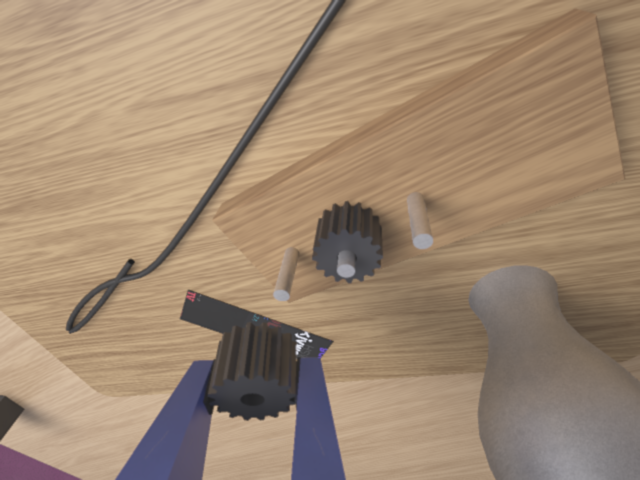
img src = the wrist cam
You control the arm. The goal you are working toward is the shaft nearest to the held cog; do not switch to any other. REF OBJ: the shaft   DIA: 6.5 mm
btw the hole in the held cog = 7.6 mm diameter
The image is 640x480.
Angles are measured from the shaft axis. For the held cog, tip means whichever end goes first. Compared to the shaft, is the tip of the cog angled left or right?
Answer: Left.
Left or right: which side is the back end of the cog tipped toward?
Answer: Right
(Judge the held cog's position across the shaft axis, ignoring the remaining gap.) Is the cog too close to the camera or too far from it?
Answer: Too far
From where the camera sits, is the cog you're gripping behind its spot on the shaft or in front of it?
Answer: Behind
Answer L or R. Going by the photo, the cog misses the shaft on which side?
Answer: L
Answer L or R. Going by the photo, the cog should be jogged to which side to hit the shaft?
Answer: R
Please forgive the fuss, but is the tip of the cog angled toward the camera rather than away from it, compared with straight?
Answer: No
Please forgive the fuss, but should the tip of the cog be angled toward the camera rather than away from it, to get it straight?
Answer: Yes
